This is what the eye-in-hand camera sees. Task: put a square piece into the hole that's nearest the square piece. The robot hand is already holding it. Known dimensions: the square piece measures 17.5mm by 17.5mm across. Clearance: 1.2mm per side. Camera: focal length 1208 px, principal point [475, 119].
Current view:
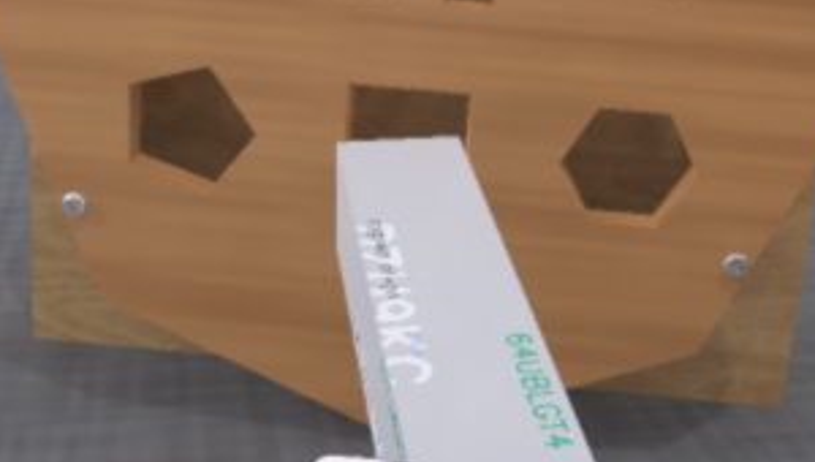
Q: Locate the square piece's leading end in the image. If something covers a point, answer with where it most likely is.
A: [395, 189]

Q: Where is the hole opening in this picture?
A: [406, 148]

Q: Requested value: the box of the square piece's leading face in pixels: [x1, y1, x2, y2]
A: [341, 139, 451, 239]

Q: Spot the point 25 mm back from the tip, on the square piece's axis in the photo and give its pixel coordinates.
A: [424, 286]

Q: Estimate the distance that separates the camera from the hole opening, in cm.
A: 20.5 cm

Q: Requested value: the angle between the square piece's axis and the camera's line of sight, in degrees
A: 31

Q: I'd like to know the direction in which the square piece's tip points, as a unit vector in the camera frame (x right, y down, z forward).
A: [-0.20, -0.45, 0.87]

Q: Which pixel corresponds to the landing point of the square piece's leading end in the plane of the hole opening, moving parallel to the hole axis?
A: [413, 134]

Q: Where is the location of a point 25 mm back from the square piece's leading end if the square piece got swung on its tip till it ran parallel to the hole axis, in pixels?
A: [374, 254]

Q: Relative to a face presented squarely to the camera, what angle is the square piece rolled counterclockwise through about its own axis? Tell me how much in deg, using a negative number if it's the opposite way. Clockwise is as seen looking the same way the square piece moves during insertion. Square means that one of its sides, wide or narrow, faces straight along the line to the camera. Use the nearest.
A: -16

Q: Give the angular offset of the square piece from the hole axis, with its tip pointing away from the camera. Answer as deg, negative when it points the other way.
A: -6

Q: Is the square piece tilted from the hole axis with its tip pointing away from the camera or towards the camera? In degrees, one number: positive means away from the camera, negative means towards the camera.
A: -6

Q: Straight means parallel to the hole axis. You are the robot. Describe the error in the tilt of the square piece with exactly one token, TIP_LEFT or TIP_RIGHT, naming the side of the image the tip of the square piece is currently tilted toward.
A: TIP_LEFT

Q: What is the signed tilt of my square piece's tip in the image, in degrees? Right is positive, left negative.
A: -17°

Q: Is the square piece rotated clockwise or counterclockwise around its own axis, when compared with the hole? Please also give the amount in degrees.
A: 2° counterclockwise

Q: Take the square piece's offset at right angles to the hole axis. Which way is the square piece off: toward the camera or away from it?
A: Toward the camera, 2.9 mm.

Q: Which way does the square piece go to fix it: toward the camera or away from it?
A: Away from the camera, 2.9 mm.

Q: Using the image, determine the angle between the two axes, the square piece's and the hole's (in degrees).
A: 18
